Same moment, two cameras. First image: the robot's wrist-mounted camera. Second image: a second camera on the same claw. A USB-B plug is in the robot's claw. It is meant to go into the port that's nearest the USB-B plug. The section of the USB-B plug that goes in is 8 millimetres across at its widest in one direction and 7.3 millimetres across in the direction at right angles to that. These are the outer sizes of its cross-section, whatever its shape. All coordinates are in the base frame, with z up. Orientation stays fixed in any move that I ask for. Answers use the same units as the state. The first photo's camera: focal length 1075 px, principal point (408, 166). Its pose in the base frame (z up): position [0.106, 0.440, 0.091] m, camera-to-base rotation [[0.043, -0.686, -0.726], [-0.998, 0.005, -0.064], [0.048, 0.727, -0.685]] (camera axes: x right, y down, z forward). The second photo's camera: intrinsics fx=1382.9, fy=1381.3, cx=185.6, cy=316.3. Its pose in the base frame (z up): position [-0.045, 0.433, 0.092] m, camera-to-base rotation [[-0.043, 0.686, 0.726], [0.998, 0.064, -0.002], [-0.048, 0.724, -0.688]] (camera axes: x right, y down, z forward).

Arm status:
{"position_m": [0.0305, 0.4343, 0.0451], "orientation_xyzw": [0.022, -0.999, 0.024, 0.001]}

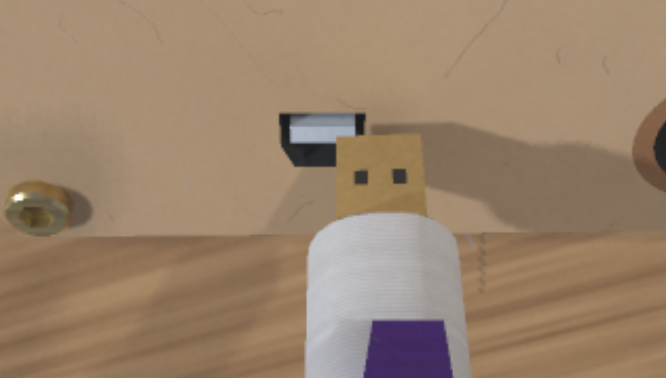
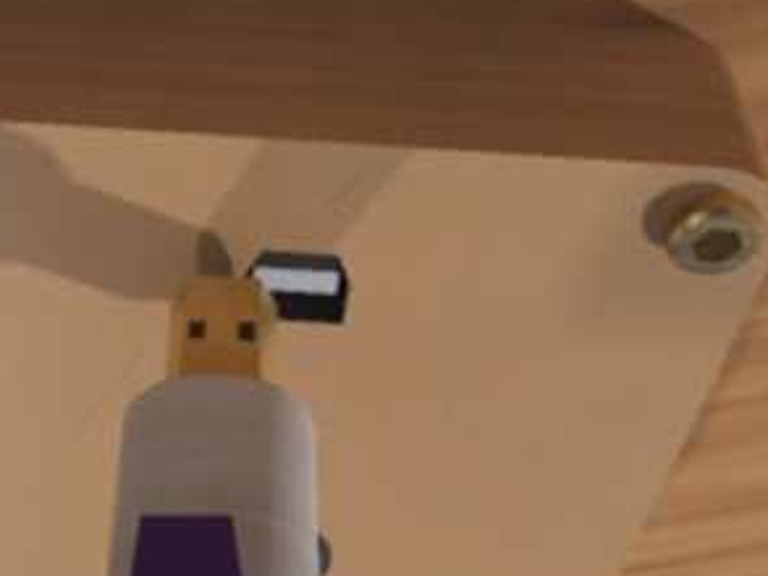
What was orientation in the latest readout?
[0.022, -0.999, 0.024, 0.001]
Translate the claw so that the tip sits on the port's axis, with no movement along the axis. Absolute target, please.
[0.0305, 0.4398, 0.0451]
